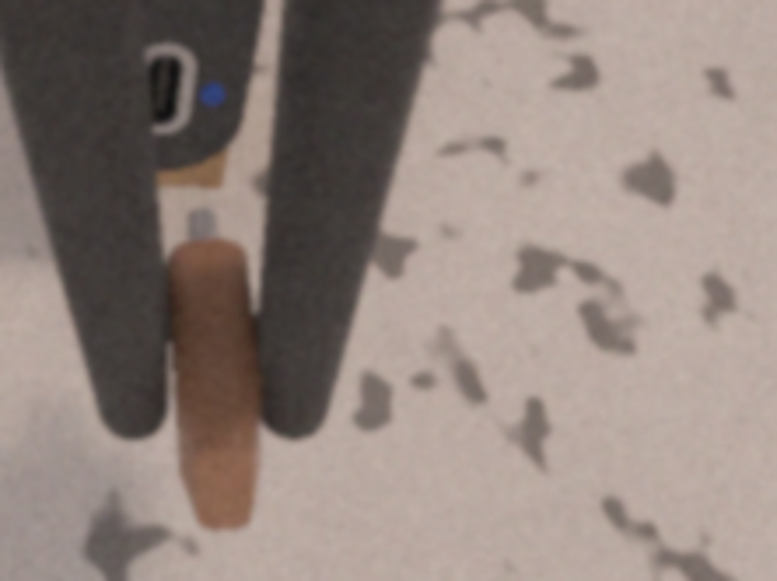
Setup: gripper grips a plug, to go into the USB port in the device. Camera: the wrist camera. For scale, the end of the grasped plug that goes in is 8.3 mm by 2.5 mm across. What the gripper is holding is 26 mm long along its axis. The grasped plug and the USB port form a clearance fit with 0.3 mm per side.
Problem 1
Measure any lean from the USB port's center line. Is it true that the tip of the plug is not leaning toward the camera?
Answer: Yes
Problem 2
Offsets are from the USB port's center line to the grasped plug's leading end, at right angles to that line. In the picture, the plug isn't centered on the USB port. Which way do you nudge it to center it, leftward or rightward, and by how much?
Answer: Leftward, 2.8 mm
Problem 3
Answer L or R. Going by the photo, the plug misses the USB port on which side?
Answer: R
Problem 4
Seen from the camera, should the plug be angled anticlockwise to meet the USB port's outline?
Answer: No
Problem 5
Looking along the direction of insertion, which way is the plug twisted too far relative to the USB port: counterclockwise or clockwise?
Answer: counterclockwise
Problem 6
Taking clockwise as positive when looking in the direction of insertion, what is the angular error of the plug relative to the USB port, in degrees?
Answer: -6.8°
